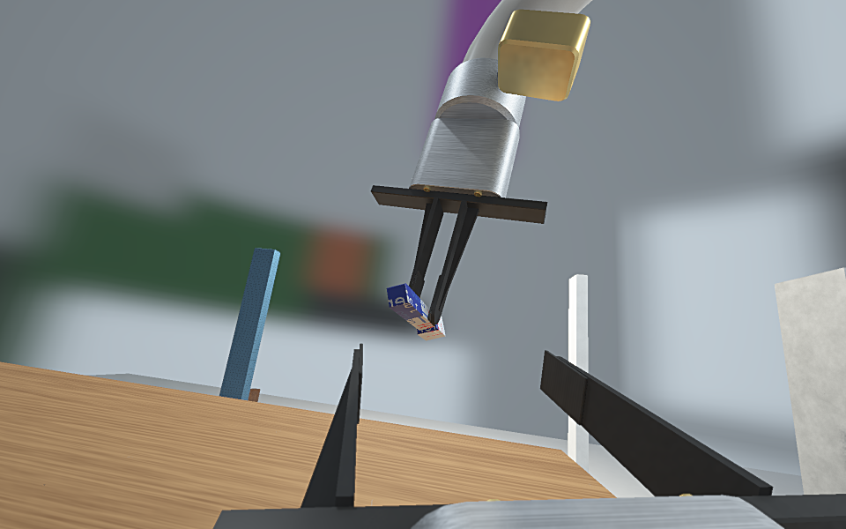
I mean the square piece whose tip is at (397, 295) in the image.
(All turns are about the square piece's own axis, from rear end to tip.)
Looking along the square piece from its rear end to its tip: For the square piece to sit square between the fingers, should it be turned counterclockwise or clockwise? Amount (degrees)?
counterclockwise, 26°
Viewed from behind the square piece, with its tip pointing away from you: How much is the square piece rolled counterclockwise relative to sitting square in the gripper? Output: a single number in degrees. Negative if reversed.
-26
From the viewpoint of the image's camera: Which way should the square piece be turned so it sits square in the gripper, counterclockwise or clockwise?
clockwise
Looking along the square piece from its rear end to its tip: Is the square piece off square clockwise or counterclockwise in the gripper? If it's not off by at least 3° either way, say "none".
clockwise
